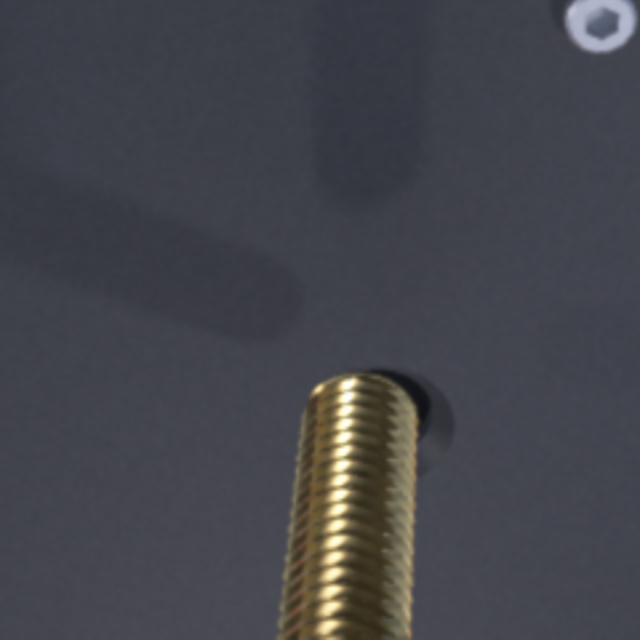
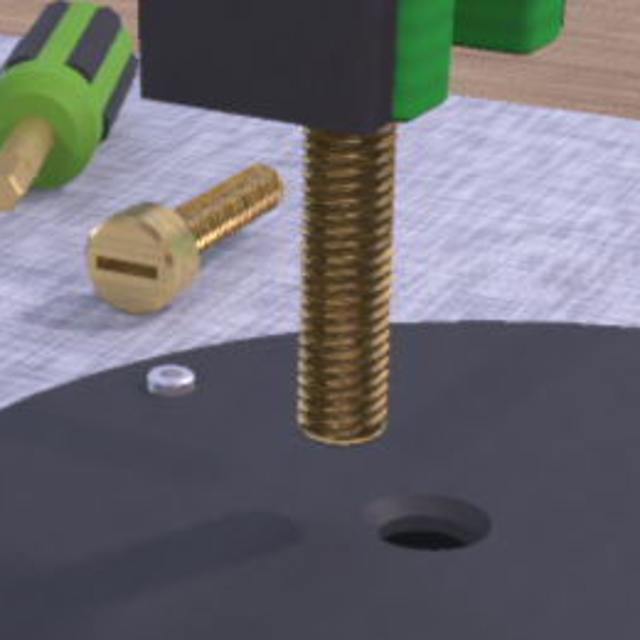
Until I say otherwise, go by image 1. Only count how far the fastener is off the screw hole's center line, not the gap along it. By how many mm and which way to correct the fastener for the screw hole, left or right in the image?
1.3 mm right

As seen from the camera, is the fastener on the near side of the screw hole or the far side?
near

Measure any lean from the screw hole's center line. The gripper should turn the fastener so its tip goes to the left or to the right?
So the tip goes to the left.
